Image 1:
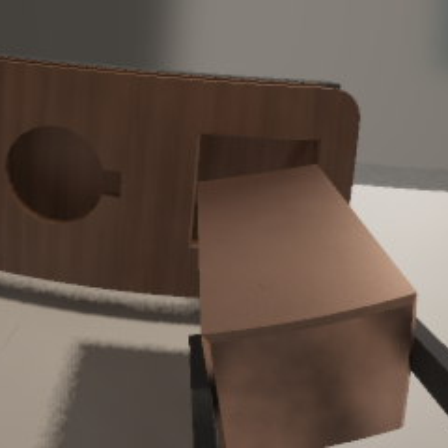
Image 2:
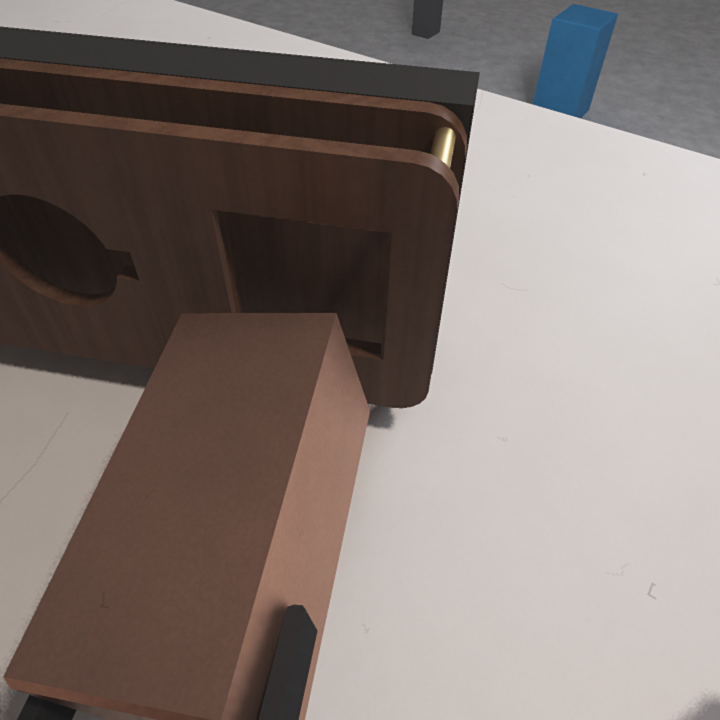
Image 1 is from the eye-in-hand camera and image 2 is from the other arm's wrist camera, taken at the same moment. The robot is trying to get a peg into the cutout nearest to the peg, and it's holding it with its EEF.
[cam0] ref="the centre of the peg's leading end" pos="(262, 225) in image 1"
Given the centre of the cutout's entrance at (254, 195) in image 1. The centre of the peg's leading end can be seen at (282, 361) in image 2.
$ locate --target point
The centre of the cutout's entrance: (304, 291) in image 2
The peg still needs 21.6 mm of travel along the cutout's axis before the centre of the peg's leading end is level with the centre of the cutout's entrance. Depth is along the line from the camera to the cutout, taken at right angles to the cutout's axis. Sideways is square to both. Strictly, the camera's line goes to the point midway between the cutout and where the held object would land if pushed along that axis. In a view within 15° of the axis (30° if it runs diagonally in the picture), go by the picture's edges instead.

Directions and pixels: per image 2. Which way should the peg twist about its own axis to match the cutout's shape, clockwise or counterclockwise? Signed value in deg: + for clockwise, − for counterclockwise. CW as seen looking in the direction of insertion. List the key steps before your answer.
Across its tip, its midline runs from (219, 360) to (350, 362)
Matched to the cutout, that would run from (215, 351) to (352, 372)
So it's rolled about 12° counterclockwise
So: +12

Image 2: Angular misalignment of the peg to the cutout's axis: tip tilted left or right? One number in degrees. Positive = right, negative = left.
-2

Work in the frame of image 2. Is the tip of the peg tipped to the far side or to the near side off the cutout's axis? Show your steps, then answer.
If it were straight, the peg would be seen about 51° from end-on
It's seen about 56° from end-on
Its rear end leans 56 - 51 = 5° to the far side, so its tip points to the near side
So: Near side

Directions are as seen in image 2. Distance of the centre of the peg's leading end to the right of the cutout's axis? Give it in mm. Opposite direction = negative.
+1.2

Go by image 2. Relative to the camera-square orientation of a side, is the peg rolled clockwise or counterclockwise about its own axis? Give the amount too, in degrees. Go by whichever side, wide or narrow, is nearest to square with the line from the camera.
Counterclockwise, 29°

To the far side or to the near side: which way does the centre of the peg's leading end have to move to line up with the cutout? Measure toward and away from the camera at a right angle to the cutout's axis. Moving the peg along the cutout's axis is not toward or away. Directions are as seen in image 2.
Near side
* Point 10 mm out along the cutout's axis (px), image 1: (258, 203)
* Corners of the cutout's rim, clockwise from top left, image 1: (200, 134), (318, 140), (304, 249), (191, 245)
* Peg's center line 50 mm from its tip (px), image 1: (291, 317)
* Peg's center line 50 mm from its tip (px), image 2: (213, 568)
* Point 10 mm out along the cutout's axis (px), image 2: (294, 317)
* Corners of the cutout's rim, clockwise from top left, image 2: (215, 213), (387, 235), (380, 357), (238, 335)
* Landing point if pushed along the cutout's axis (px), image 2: (305, 301)
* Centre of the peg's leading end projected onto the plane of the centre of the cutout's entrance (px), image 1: (254, 204)

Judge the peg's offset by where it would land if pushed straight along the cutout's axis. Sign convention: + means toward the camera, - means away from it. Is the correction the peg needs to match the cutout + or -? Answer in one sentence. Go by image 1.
The correction is +.

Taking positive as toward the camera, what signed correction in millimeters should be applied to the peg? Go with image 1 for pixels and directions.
+3.2 mm
